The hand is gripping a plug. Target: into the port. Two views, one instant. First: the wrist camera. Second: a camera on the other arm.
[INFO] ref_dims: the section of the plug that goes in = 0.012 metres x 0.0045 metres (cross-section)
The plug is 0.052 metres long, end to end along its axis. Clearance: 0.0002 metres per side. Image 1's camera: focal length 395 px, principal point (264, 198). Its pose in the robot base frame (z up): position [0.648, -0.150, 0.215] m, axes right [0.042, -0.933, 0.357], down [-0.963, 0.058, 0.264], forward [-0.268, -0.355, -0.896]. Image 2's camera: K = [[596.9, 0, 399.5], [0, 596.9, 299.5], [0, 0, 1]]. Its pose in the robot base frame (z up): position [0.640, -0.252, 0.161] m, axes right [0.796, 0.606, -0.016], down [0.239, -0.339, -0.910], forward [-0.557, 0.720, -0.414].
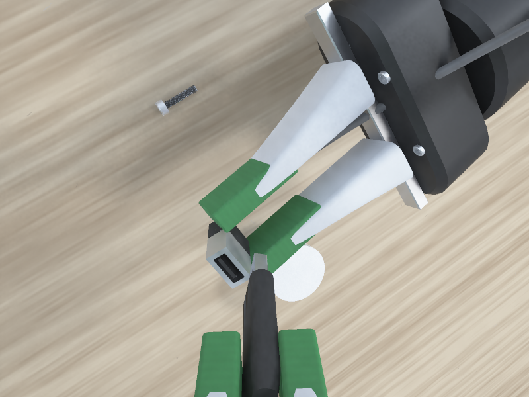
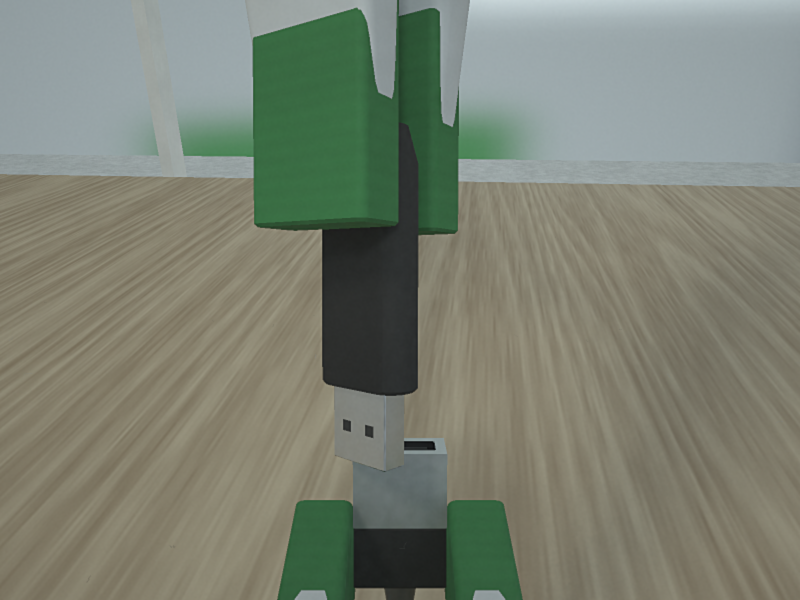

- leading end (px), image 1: (257, 267)
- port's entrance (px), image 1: (229, 268)
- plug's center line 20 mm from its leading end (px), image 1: (258, 308)
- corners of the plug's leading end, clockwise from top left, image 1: (254, 252), (267, 254), (260, 281), (248, 280)
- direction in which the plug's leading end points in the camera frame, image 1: [-0.03, -0.47, 0.88]
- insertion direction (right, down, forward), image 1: [-0.08, -0.44, 0.89]
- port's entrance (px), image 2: (399, 445)
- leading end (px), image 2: (368, 460)
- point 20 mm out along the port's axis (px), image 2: (399, 332)
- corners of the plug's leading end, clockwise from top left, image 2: (333, 456), (353, 450), (405, 465), (384, 472)
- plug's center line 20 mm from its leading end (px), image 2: (368, 337)
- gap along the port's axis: 0.000 m
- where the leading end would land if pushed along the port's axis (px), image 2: (368, 463)
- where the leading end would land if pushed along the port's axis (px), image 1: (257, 266)
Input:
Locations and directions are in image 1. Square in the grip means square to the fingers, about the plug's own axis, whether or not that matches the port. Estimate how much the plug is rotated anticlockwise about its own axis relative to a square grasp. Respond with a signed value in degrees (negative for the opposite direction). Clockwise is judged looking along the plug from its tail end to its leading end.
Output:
-12
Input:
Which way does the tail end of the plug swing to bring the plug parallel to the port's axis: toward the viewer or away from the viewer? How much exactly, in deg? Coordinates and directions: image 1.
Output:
2° toward
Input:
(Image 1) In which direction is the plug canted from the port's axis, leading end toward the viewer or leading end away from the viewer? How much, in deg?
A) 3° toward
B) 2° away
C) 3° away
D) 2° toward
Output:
D
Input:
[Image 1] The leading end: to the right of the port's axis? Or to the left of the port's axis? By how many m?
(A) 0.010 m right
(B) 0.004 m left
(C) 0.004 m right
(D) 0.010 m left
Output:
A
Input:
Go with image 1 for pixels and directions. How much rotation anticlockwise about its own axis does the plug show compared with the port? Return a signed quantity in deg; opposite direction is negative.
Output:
-44
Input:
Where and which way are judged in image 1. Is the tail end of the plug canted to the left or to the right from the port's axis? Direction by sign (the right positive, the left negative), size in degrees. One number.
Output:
-3
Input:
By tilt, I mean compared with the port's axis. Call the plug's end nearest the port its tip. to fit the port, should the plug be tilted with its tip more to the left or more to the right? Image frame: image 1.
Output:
left
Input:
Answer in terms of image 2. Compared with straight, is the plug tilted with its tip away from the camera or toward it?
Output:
It's tilted with its tip toward the camera.
